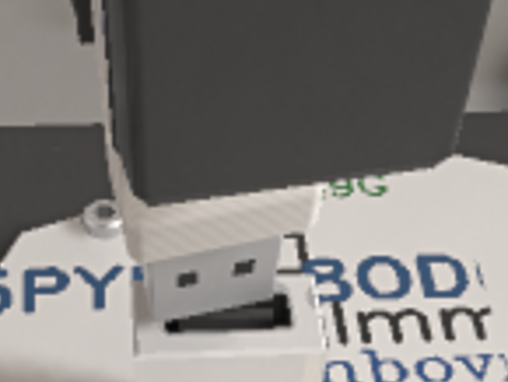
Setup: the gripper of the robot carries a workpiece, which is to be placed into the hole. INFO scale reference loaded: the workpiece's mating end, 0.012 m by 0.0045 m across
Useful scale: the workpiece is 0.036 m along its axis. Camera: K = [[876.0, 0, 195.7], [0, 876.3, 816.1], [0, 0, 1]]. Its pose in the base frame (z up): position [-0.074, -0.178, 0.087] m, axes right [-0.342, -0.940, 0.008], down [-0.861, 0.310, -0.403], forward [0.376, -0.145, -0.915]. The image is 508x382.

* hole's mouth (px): (226, 312)
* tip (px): (208, 290)
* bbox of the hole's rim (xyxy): [162, 293, 292, 333]
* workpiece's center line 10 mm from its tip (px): (211, 215)
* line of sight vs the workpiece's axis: 34 degrees
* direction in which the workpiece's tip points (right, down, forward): [-0.02, 0.05, 1.00]
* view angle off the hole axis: 54 degrees
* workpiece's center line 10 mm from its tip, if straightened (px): (210, 180)
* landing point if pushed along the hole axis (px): (207, 313)

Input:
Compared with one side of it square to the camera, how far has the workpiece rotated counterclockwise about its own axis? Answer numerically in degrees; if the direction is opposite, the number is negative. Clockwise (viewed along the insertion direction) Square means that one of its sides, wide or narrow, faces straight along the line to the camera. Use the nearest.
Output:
15

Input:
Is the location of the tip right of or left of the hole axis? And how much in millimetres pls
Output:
left, 1.9 mm

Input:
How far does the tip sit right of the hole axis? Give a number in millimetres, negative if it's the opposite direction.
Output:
-1.9

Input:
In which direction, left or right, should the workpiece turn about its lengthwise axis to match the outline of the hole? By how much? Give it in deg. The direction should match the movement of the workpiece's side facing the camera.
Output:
left, 9 degrees

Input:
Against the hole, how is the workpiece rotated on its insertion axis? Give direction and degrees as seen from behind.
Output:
Anticlockwise 9°

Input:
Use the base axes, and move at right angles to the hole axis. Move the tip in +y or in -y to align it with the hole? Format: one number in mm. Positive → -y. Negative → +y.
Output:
1.8

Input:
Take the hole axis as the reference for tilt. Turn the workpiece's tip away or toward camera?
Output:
toward

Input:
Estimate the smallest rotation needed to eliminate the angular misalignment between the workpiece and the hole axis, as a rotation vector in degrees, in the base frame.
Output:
[7, 20, 0]

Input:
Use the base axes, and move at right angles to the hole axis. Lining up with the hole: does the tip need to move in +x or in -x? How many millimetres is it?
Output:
-x, 0.5 mm

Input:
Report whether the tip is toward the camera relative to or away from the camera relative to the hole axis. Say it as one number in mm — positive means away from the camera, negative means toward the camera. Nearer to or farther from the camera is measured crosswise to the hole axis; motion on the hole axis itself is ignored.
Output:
-0.2

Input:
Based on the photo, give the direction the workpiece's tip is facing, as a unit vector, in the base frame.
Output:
[0.34, -0.11, -0.93]

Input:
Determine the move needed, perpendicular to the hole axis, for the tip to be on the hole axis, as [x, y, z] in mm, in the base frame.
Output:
[-0.5, -1.8, 0.0]
